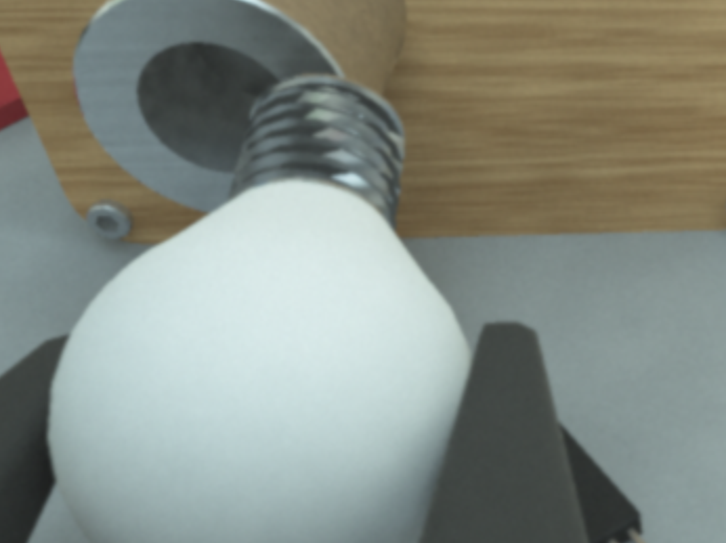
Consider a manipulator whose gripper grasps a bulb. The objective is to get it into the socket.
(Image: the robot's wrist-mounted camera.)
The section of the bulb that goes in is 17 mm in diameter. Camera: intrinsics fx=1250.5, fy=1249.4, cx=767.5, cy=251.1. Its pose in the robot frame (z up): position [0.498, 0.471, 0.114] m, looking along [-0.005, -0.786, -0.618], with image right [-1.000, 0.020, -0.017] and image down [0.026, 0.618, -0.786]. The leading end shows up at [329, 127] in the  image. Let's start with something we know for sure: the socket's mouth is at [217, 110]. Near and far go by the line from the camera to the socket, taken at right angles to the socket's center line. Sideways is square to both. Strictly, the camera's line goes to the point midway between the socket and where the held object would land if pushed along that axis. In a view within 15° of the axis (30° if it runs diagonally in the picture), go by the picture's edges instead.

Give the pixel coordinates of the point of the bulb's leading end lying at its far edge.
[303, 169]
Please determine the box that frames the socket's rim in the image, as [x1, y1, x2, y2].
[137, 42, 296, 173]
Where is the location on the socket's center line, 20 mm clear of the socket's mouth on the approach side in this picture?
[153, 214]
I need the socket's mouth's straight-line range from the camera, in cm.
15.7 cm
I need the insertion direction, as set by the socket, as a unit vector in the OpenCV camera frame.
[-0.02, -0.62, 0.79]
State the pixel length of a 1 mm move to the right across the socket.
9.6
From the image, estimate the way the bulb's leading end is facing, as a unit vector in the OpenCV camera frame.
[-0.10, -0.75, 0.66]
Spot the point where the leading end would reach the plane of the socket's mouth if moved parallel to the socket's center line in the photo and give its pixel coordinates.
[338, 109]
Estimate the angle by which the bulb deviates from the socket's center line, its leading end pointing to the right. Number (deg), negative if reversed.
-10
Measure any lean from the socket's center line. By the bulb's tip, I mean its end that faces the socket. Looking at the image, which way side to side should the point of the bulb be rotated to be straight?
Right
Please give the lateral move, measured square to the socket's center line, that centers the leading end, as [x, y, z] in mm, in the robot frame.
[13.7, 0.0, 0.3]
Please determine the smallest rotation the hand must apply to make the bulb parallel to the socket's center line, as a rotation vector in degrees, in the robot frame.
[11, 0, -4]
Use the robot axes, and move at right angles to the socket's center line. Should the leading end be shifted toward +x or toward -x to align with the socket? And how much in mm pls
13.7 mm +x
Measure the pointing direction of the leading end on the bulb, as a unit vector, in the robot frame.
[0.08, -0.98, 0.18]
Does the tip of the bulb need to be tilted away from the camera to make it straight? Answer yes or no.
yes
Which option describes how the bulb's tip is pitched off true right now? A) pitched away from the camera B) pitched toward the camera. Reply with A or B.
B
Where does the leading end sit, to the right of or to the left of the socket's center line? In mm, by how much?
11.2 mm right
